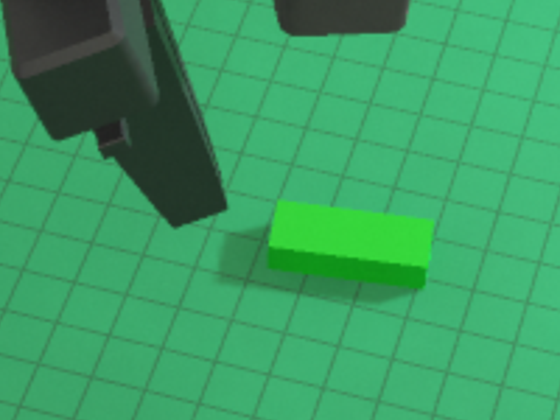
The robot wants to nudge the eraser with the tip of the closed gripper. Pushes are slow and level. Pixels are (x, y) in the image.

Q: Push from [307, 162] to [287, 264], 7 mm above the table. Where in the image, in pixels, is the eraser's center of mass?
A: [350, 244]

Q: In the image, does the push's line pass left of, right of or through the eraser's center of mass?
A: Left of it

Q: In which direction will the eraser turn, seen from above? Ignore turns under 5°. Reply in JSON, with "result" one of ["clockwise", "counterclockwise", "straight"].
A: {"result": "counterclockwise"}
